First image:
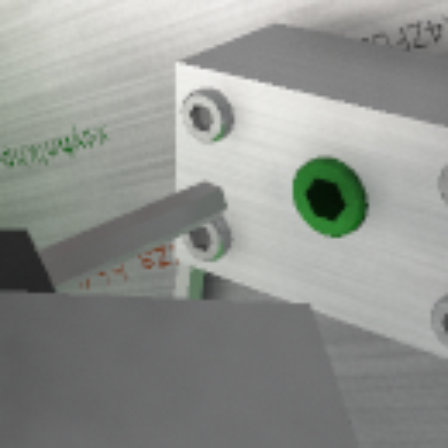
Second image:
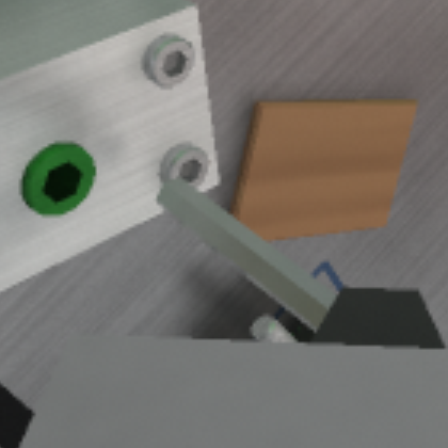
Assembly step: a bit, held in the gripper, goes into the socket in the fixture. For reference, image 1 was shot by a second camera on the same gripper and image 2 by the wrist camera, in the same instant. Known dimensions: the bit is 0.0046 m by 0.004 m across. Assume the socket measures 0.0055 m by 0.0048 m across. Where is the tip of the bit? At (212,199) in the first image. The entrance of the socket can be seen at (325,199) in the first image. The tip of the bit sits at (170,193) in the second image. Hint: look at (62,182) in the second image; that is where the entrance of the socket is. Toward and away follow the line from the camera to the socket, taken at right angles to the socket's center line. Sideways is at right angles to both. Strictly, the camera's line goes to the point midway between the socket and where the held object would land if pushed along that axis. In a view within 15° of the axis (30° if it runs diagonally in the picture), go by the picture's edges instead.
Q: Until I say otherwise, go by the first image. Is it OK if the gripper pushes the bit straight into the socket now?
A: Not yet. Tilt the bit's rear end 2 degrees down in the image and 2 degrees away from the camera, pivoting on its leading end. Turn it 8 degrees counterclockwise, as seen from its rear end. Shift the bit 6.1 mm down in the image and 6.0 mm towards the camera. Then push it straight in.
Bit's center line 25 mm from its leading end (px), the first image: (65,263)
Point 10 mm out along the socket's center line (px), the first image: (276,228)
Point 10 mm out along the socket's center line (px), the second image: (107,216)
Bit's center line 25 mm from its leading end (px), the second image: (303,296)
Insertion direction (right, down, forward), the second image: [-0.69, -0.34, 0.64]
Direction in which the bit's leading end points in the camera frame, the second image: [-0.69, -0.39, 0.61]
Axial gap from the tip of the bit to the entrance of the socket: 10.0 mm
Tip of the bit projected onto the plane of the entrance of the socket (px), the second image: (125,161)
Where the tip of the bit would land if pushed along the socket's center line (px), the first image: (262,173)
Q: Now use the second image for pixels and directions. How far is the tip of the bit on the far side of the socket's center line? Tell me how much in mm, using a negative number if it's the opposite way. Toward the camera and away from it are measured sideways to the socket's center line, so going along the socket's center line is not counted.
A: 5.7
